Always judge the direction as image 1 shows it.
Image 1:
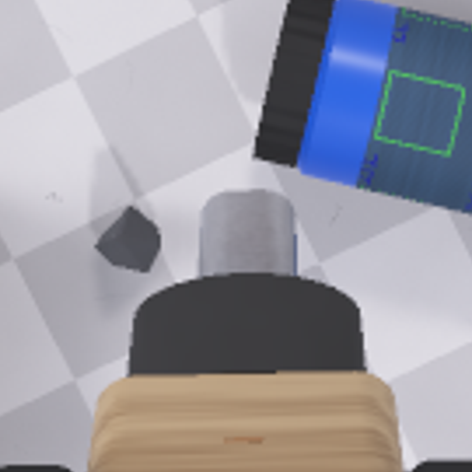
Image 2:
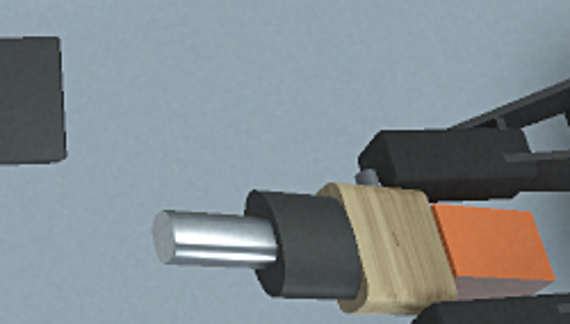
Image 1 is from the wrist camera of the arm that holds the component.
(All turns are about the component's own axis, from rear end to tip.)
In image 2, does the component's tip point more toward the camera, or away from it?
toward
